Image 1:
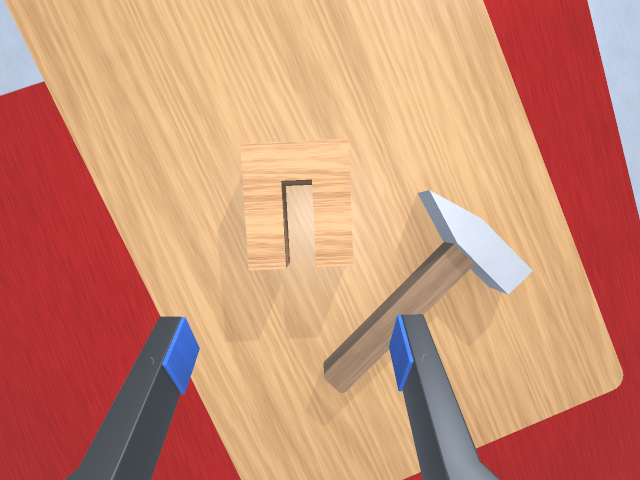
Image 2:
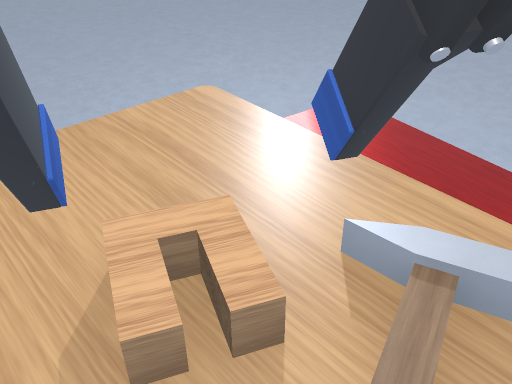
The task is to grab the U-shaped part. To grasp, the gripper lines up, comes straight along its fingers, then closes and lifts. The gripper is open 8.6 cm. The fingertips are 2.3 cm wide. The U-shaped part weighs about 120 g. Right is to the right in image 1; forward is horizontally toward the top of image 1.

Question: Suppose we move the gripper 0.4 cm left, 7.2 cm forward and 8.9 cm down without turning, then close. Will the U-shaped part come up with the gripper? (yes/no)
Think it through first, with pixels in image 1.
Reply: Open fingertips: (235, 186) and (356, 186)
Their height above the table: 3.8 cm
Way in: clear.
The fingers overlap it by 0.3 cm from their tips.
Width at the pads: 7.7 cm
Once gripped, the pads press on it head-on.
Weight: about 120 g
Center of mass: (298, 202)
The pads can hold that.
Answer: yes
